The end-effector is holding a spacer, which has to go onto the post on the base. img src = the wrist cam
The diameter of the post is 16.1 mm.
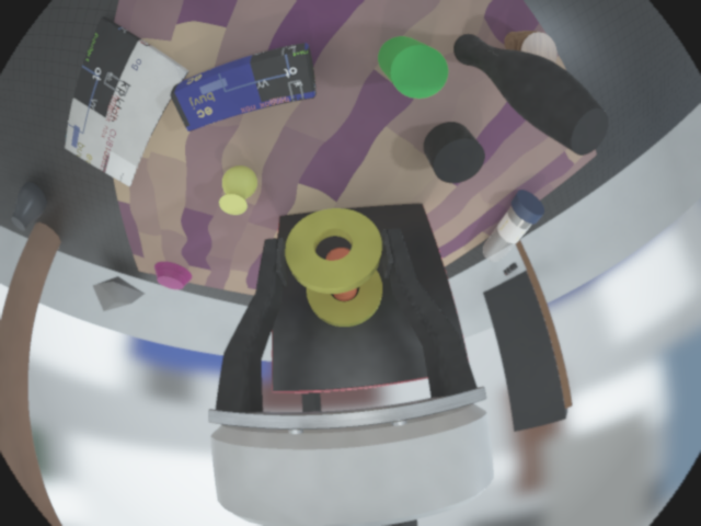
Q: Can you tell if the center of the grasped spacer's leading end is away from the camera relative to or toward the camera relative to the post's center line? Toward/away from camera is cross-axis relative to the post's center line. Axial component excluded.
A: away
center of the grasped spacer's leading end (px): (333, 250)
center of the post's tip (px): (340, 257)
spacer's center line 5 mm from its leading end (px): (333, 245)
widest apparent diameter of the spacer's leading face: 93 px
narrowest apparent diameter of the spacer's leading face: 77 px
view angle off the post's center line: 32°
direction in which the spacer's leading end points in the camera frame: [0.03, 0.51, 0.86]
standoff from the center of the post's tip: 1.2 mm
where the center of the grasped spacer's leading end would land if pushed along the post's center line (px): (334, 252)
